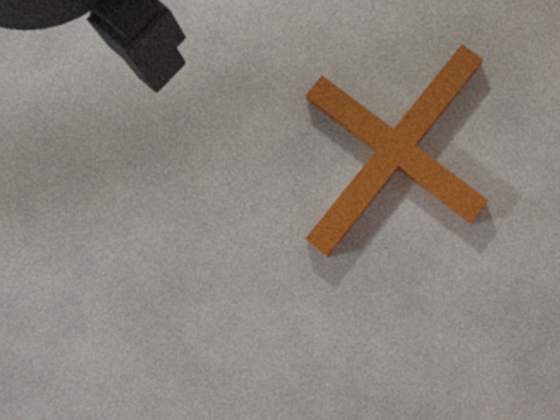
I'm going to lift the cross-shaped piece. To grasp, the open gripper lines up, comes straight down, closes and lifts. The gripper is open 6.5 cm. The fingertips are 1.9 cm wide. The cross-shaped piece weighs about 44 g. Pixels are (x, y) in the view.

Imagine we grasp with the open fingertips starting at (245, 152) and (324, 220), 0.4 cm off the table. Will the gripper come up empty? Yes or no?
Yes
